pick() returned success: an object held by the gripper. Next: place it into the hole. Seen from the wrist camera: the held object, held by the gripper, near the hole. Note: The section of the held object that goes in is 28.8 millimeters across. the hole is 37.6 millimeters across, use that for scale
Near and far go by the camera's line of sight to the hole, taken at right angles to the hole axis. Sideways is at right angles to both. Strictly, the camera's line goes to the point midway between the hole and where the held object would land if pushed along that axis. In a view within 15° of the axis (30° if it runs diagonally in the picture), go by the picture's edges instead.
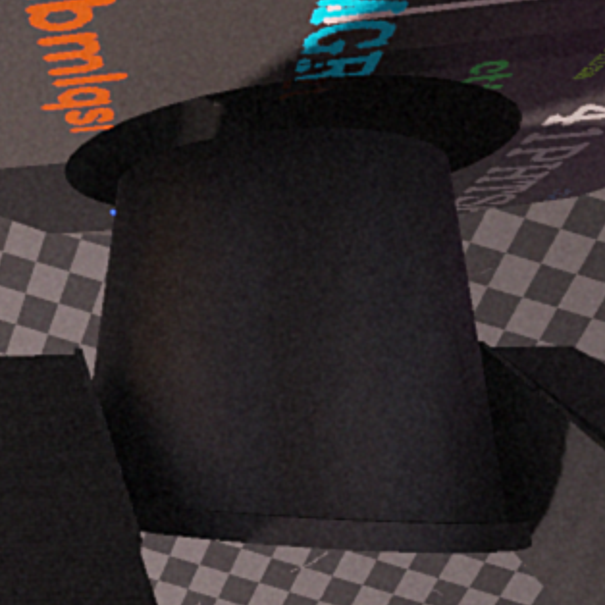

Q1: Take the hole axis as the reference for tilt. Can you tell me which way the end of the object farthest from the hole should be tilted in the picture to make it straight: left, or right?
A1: Right
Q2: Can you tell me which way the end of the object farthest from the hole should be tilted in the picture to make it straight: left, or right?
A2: Right
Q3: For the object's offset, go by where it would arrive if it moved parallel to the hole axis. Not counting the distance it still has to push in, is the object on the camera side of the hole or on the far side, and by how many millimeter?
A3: On the far side, 4.0 mm.
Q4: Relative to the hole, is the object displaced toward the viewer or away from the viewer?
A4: Away from the viewer
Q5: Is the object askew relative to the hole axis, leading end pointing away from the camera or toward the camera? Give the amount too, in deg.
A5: Away, 1 deg
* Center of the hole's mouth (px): (273,161)
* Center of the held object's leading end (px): (273,182)
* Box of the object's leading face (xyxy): [118, 127, 447, 221]
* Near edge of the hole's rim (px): (269,83)
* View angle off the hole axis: 73 deg
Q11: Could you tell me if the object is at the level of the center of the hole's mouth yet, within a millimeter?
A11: Yes
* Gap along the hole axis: 0.8 mm
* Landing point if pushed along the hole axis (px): (272,174)
